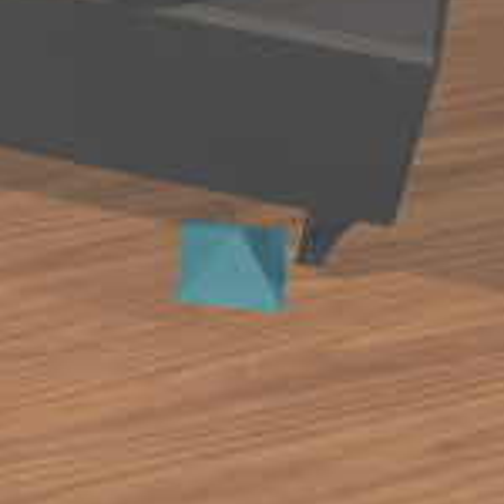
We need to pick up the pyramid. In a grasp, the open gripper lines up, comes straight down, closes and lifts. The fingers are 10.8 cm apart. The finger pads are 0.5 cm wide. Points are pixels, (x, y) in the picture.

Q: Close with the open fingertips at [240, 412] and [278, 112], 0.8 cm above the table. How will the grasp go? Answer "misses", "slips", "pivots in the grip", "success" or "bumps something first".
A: slips
